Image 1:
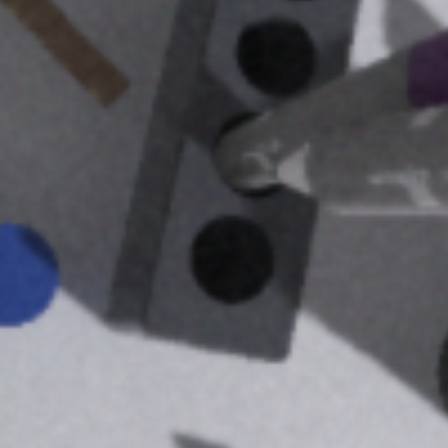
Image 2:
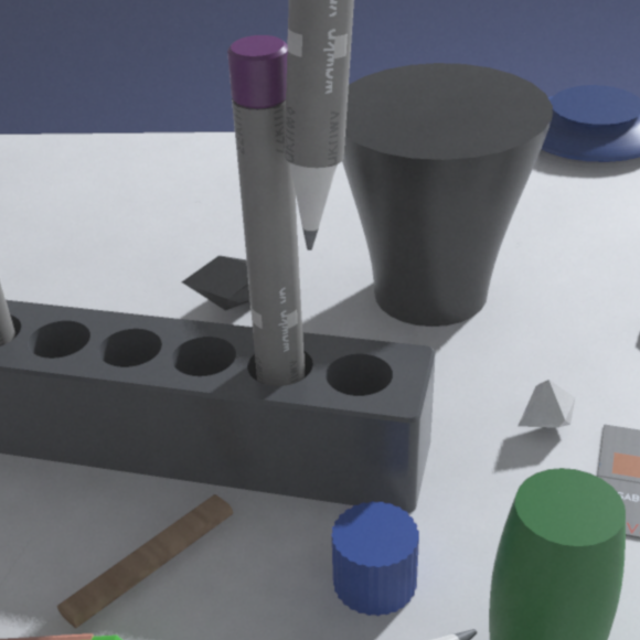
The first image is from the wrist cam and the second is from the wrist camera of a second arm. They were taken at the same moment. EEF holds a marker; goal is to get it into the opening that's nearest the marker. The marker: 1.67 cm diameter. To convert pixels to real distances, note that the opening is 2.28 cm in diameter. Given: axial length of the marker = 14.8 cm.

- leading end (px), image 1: (272, 173)
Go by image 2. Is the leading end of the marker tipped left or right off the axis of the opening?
left
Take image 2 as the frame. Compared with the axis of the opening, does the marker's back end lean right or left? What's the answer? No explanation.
right
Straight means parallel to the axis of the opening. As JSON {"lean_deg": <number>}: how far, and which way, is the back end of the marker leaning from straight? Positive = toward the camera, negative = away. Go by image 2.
{"lean_deg": -6}
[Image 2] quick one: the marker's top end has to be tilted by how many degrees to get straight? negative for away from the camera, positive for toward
+6°
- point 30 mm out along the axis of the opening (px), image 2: (358, 301)
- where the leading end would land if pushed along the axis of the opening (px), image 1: (191, 200)
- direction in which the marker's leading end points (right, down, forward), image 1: [-0.49, -0.08, 0.87]
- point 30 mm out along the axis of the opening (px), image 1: (275, 253)
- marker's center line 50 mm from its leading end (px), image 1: (415, 162)
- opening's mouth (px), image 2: (359, 374)
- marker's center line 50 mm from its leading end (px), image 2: (317, 79)
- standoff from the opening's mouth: 57 mm
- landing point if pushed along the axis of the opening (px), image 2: (315, 395)
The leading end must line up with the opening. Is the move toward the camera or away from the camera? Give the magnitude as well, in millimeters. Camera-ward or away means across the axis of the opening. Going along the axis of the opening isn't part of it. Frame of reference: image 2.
away, 11 mm
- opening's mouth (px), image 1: (232, 259)
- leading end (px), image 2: (309, 249)
